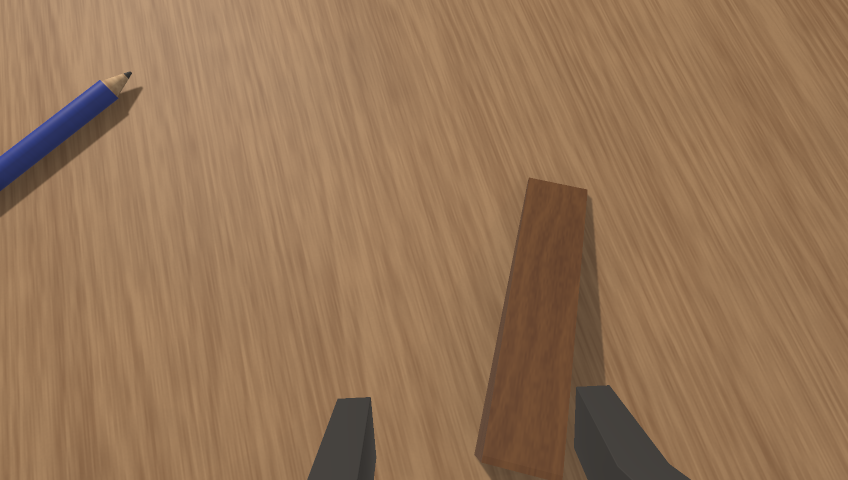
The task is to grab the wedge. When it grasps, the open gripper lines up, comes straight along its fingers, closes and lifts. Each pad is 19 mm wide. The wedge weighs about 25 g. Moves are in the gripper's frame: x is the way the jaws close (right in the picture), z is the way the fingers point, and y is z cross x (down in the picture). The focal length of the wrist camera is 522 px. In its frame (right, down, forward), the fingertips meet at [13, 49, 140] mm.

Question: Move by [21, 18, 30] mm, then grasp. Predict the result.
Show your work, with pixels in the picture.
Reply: Open fingertips: [447, 414] and [609, 406]
Their height above the table: 10 mm
Way in: clear.
The fingers overlap it by 27 mm from their tips.
Width at the pads: 28 mm
Once gripped, the pads press on it head-on.
Weight: about 25 g
Center of mass: [532, 348]
The pads can hold that.
Answer: It's held firmly, and lifts cleanly.

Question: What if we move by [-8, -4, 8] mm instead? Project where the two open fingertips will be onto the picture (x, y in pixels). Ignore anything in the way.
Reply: [345, 398] and [537, 389]

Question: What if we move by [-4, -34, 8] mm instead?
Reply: [351, 301] and [555, 290]

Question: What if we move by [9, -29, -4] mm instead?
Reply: [401, 333] and [621, 322]
